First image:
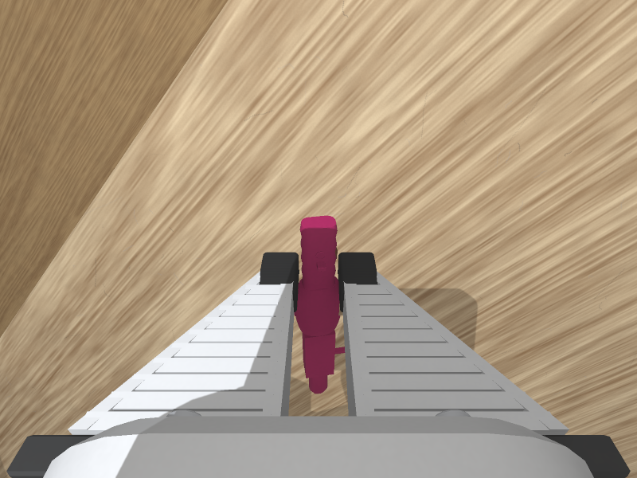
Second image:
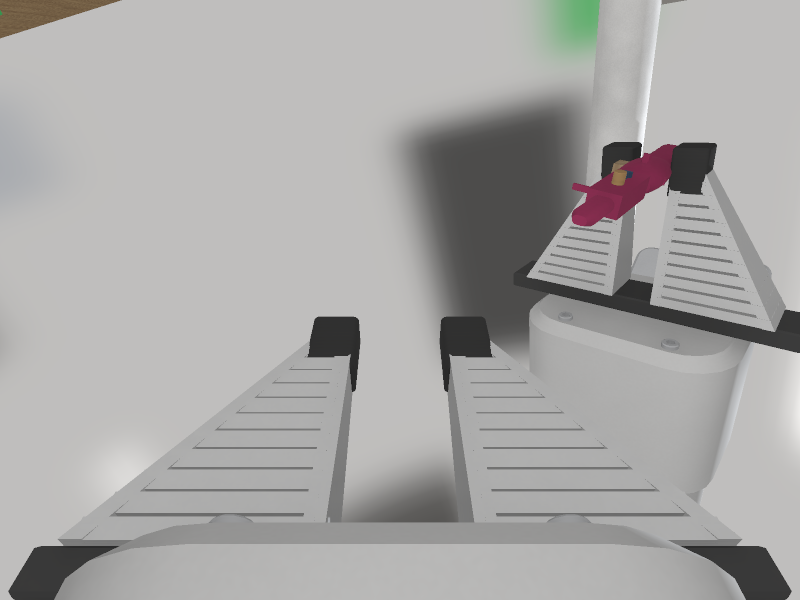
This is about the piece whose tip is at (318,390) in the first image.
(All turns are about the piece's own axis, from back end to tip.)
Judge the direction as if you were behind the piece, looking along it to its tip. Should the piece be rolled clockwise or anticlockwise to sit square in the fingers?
clockwise
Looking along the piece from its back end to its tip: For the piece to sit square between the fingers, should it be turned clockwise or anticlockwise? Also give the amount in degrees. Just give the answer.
clockwise, 10°
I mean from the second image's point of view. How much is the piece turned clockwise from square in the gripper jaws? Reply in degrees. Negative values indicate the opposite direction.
+10
